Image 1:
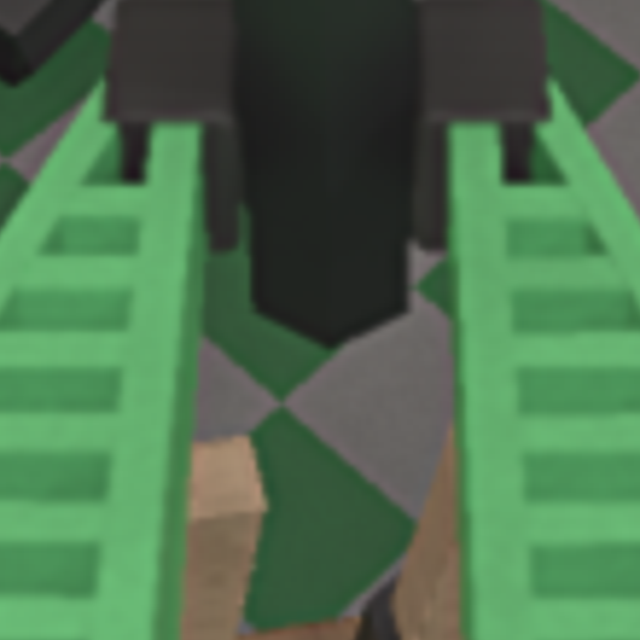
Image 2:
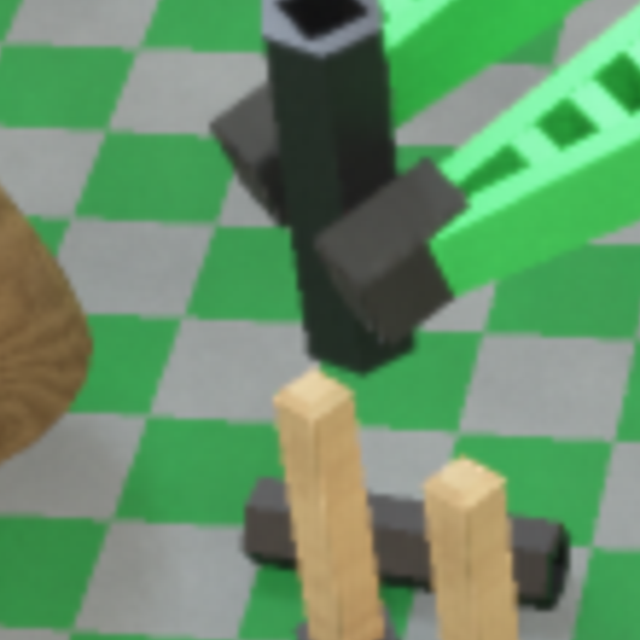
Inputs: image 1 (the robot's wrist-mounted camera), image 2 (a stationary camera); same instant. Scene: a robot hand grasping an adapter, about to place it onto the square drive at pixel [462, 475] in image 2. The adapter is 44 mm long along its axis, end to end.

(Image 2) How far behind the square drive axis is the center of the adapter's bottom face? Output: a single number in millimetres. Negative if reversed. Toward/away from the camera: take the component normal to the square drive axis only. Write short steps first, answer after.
Image 2: lower end at (361, 332), square drive at (462, 475)
Image 1: lower end at (331, 278), square drive at (217, 470)
Let g be the gap along the axis, d the offset away from image 2's camera, and s the offset to the right in image 2
s ≈ -8.7 mm
In image 2 it looks 15.5 mm out along the axis: 0.76 g + 0.65 d + 0.01 s = 15.5
In image 1 it looks 5.5 mm across the axis (right is positive): 0.94 d - 0.34 s = 5.5
Solving: g = 18.2 mm, d = 2.7 mm
Answer: +2.7
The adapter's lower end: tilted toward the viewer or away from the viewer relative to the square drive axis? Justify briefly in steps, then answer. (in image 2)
If it were straight, the adapter would be seen about 52° from end-on
It's seen about 43° from end-on
Its top leans 52 - 43 = 9° toward the viewer, so its lower end points away from the viewer
Answer: Away
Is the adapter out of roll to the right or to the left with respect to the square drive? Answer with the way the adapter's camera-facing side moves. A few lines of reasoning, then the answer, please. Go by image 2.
Across its lower end, its midline runs from (311, 357) to (410, 308)
Matched to the square drive, that would run from (319, 365) to (401, 300)
So it's rolled about 14° to the left
Answer: Left
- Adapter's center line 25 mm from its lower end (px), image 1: (327, 52)
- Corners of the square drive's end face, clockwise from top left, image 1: (177, 445), (244, 435), (258, 496), (190, 506)
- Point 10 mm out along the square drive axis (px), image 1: (229, 407)
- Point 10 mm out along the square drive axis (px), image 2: (454, 401)
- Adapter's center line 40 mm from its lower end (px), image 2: (325, 39)
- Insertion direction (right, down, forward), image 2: [0.04, 0.70, 0.71]
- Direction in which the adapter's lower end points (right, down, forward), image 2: [0.01, 0.59, 0.80]
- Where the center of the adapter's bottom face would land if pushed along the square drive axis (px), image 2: (378, 467)
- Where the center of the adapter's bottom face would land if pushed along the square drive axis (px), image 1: (303, 401)
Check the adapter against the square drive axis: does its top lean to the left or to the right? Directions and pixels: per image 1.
Left
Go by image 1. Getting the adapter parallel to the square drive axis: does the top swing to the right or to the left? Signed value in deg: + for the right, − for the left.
+8
